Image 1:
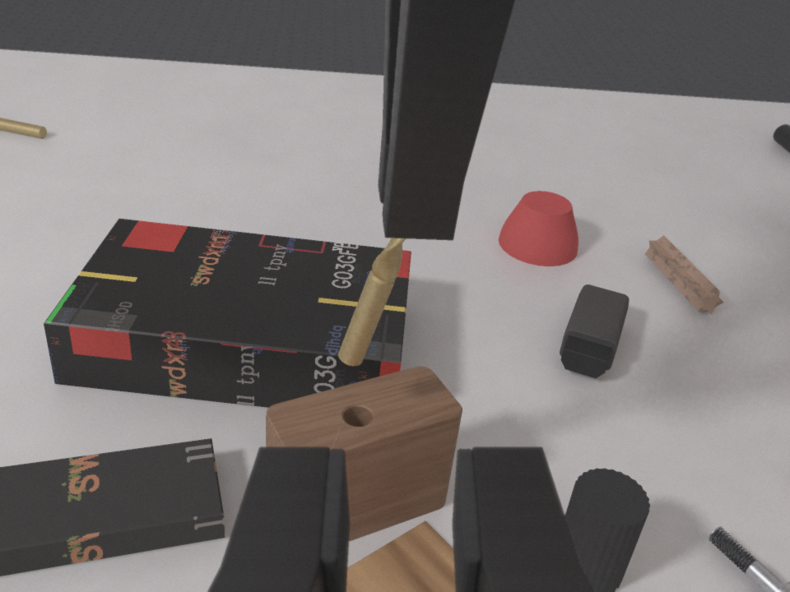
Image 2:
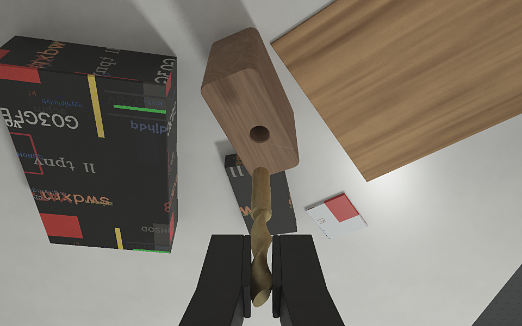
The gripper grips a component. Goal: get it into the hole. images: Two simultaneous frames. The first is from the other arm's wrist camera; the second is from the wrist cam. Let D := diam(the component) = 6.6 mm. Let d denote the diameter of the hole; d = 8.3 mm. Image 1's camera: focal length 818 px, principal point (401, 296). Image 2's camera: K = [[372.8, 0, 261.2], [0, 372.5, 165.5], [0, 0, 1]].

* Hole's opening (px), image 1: (358, 415)
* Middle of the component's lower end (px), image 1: (349, 359)
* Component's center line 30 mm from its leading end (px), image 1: (385, 267)
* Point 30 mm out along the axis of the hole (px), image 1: (365, 329)
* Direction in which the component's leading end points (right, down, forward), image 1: [-0.33, 0.79, 0.52]
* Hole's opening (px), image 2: (259, 134)
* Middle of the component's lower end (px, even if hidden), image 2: (261, 173)
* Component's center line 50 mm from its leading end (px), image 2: (261, 263)
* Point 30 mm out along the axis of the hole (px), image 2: (258, 184)
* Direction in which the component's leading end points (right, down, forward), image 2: [0.00, -0.46, 0.89]
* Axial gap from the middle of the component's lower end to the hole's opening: 20.6 mm
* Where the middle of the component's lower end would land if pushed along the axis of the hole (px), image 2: (261, 141)
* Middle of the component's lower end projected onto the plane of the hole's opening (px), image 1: (345, 417)
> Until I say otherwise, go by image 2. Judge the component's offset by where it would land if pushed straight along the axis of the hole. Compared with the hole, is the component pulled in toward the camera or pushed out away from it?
Pushed out
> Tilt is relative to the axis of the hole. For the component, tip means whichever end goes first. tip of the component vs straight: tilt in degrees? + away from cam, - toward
+14°
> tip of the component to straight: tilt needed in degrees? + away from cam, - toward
-14°
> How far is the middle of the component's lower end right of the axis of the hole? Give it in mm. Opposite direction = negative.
0.8
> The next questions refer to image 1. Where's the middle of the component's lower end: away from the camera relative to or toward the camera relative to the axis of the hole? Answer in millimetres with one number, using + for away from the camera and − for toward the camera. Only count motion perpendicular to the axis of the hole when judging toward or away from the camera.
-1.1
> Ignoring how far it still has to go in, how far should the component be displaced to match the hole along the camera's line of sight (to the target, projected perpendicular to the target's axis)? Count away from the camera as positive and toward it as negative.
+1.1 mm
